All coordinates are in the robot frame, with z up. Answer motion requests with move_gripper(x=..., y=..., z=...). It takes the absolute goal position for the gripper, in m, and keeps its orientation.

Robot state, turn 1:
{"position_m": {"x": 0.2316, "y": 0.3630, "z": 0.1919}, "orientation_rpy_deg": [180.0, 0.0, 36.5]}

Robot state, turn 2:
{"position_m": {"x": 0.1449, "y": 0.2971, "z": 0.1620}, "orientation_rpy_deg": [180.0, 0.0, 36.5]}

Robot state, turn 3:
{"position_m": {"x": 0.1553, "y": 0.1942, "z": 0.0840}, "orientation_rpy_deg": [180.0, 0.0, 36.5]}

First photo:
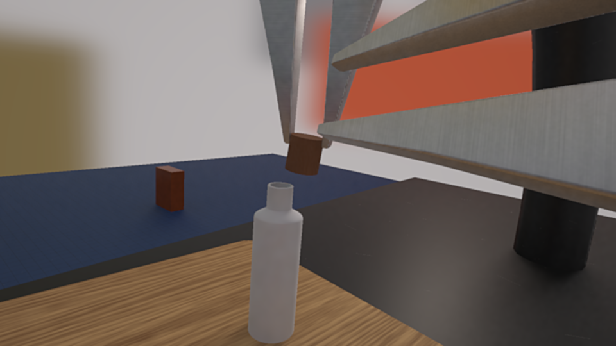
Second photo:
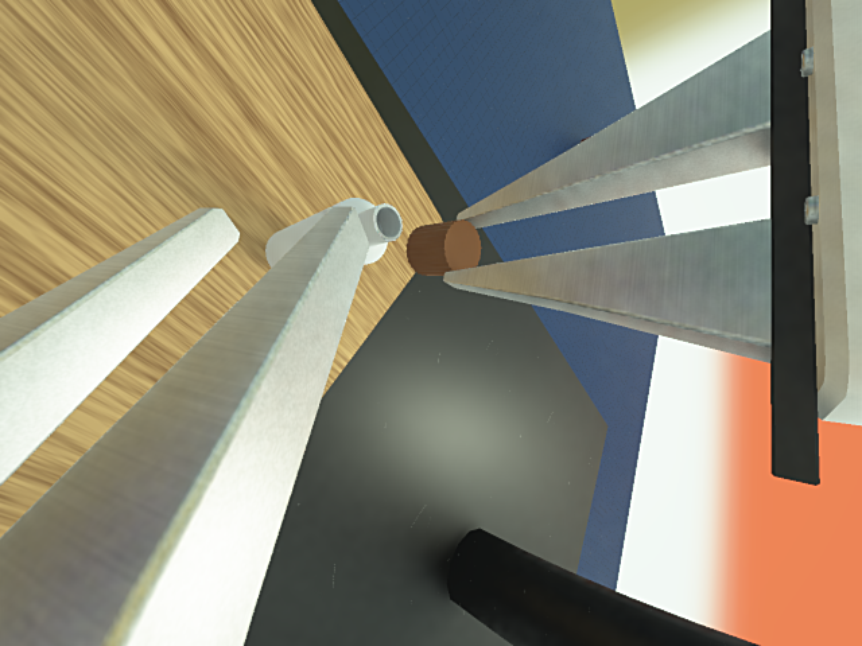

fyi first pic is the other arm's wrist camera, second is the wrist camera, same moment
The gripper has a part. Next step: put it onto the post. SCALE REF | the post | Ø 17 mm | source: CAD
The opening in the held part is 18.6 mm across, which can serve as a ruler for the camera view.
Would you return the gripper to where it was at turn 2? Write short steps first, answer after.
Now at {"x": 0.1553, "y": 0.1942, "z": 0.0840}
Move by {"x": -0.0104, "y": 0.1029, "z": 0.0780}
x: 0.1553 - 0.0104 = 0.1449
y: 0.1942 + 0.1029 = 0.2971
z: 0.0840 + 0.0780 = 0.1620
Answer: move_gripper(x=0.1449, y=0.2971, z=0.1620)
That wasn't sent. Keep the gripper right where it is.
move_gripper(x=0.1553, y=0.1942, z=0.0840)
